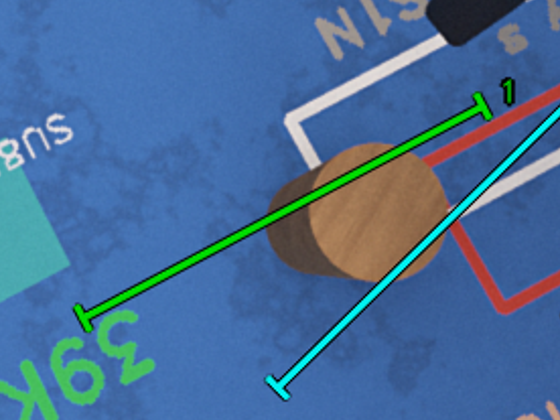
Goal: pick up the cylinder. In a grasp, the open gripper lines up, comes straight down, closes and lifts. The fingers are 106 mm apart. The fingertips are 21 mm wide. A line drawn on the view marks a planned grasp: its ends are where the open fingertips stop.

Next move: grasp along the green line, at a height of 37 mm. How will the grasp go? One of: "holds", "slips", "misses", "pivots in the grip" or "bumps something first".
holds
